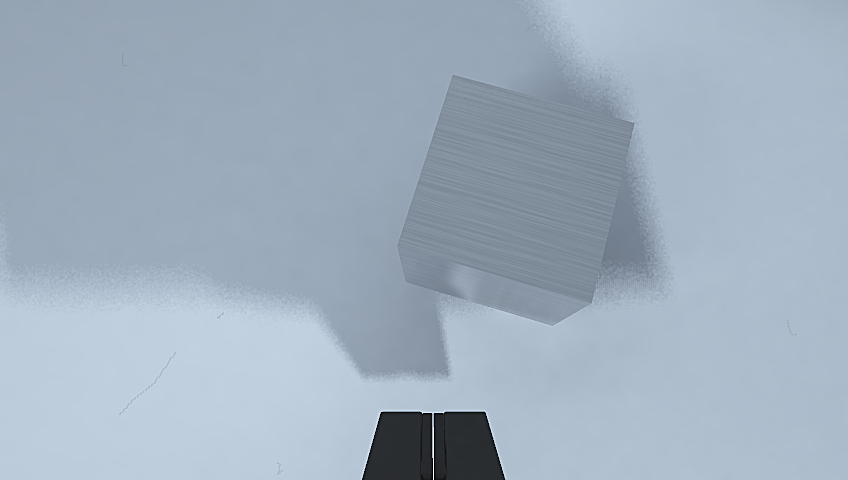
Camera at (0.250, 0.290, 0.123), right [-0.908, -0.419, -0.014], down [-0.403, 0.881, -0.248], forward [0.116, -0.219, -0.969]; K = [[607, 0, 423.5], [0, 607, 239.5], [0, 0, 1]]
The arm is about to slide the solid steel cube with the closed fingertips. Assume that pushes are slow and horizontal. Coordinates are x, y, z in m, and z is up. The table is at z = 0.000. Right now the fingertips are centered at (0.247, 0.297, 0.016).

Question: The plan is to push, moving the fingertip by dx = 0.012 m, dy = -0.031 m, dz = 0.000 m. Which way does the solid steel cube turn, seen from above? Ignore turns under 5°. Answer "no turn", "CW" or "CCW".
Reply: CW

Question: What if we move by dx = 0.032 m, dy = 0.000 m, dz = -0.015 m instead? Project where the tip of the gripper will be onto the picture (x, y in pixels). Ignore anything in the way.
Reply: (286, 367)

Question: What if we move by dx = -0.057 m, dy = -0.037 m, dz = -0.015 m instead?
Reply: (779, 388)
